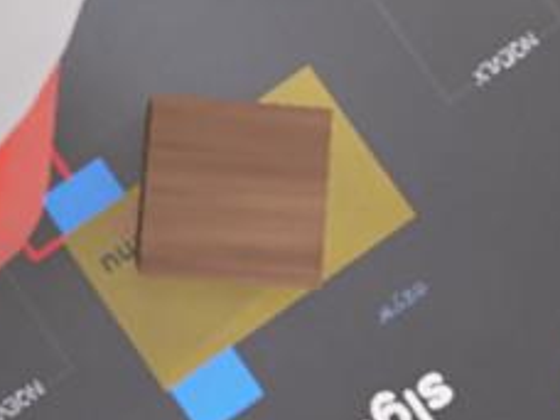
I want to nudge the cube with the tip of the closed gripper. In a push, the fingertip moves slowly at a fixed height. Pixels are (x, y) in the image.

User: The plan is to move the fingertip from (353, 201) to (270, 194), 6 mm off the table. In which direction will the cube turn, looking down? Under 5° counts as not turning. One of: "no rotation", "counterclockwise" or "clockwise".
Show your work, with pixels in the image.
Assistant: In the image, it goes mostly left.
The center of mass is at (224, 191). Projected to the push's height, it's at (217, 191).
The push's line passes through the center of mass.
Pushing left, through the center of mass, slides it with almost no turn.
Answer: no rotation
